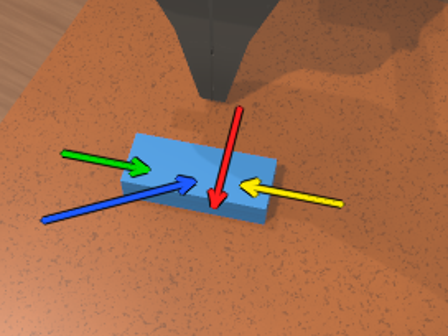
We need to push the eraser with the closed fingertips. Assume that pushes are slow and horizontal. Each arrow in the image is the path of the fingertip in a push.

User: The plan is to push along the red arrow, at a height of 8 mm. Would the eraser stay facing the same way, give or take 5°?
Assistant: No

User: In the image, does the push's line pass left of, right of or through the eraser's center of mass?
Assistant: Right of it

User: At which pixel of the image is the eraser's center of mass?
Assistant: [199, 178]

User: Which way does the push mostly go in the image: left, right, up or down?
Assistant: down
